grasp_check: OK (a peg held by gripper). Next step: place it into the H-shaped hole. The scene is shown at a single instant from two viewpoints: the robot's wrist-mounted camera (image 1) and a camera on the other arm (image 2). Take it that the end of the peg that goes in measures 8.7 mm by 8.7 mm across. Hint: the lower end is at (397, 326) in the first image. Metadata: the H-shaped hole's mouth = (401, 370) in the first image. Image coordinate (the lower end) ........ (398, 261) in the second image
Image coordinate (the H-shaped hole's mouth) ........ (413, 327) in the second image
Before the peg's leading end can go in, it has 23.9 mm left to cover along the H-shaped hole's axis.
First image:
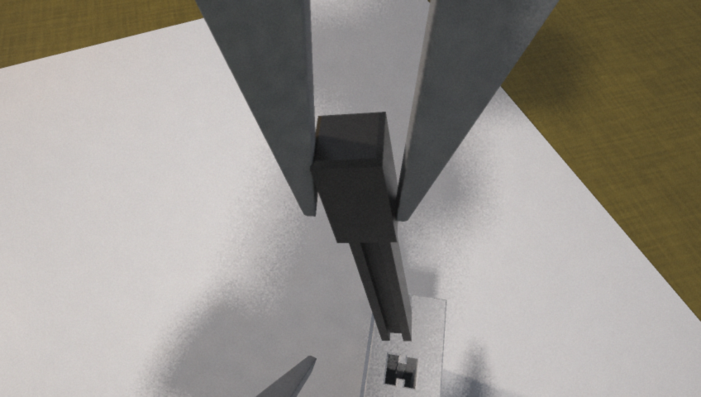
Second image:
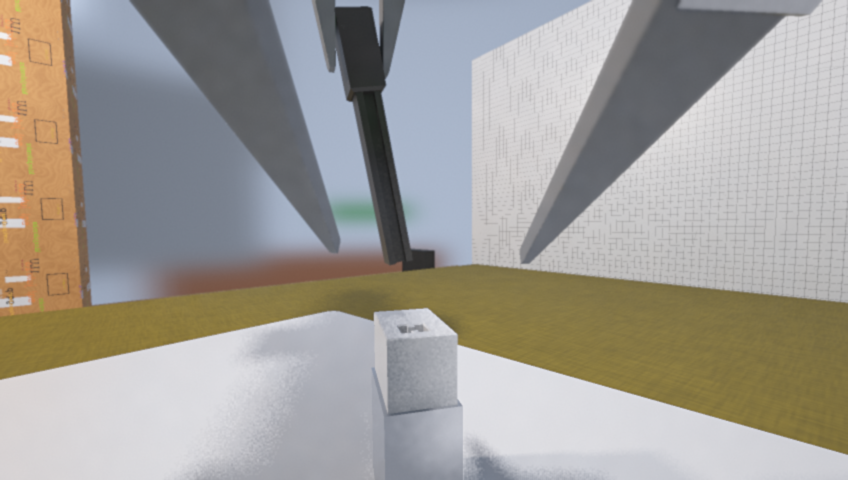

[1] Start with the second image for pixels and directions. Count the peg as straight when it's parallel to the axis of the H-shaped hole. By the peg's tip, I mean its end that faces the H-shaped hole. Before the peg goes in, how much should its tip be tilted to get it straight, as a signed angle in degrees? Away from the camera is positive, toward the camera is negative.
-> -4°
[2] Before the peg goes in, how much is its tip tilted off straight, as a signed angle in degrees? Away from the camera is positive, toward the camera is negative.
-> +4°
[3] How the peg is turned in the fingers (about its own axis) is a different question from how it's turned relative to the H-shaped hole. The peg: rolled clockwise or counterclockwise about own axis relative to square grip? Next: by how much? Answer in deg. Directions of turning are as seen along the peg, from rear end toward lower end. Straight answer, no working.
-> 2° clockwise
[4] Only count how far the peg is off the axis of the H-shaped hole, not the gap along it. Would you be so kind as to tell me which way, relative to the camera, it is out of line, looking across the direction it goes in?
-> Away from the camera
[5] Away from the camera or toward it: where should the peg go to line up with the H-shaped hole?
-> Toward it
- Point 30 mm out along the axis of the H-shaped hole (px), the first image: (411, 337)
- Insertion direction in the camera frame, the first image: [-0.01, 0.57, 0.82]
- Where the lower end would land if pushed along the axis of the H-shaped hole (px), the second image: (399, 325)
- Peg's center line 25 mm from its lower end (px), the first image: (387, 290)
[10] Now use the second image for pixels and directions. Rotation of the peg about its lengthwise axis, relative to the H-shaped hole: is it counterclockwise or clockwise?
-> Counterclockwise
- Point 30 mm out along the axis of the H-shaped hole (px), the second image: (412, 245)
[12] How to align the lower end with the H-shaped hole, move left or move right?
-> Right
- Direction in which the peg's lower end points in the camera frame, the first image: [0.18, 0.56, 0.81]
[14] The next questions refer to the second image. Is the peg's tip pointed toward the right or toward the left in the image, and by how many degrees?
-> Toward the right, 10°
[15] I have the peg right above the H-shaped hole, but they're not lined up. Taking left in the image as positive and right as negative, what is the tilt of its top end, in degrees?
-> 10°
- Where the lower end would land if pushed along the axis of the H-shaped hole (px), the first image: (390, 354)
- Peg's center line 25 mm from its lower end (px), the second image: (385, 194)
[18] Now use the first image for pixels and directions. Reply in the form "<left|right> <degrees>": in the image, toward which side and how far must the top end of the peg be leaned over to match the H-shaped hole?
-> right 10
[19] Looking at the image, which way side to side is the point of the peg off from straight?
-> Right
